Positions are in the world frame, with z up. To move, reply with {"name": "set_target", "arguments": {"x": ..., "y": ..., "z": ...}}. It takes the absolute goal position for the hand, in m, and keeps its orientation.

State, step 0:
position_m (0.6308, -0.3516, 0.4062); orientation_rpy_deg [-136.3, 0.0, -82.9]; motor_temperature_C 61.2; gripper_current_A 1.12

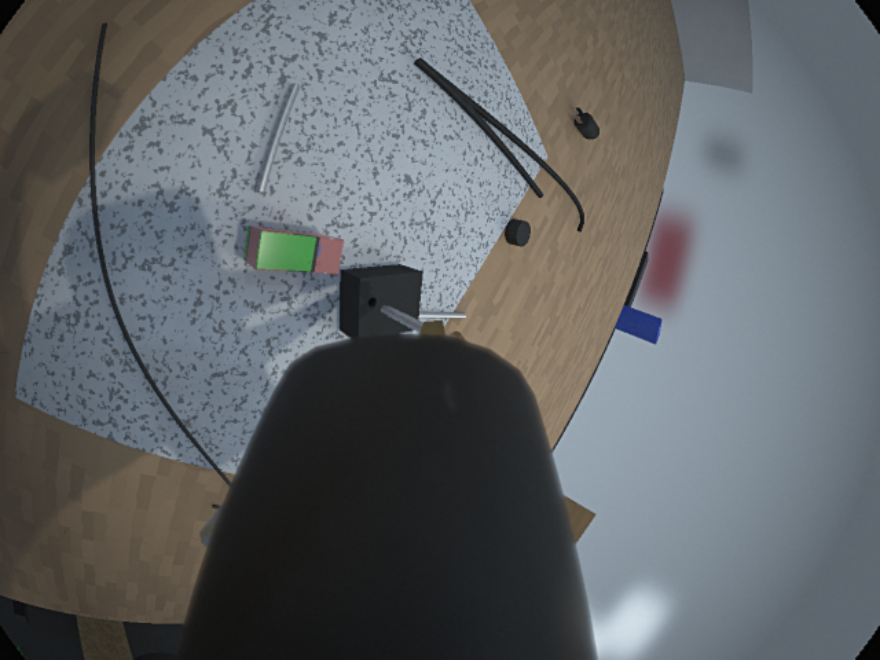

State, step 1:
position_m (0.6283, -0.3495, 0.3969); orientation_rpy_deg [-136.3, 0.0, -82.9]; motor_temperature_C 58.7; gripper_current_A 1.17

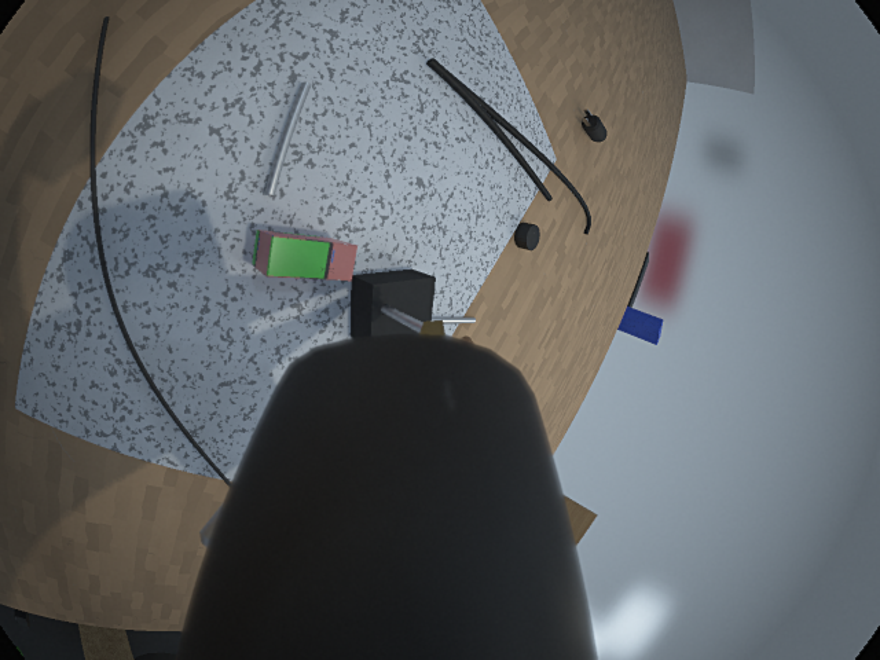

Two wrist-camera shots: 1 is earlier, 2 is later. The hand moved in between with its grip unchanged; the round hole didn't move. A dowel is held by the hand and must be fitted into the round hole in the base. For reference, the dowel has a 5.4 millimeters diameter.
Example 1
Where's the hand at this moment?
(0.6283, -0.3495, 0.3969)
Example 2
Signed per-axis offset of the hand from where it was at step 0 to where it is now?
(-0.0025, 0.0021, -0.0093)
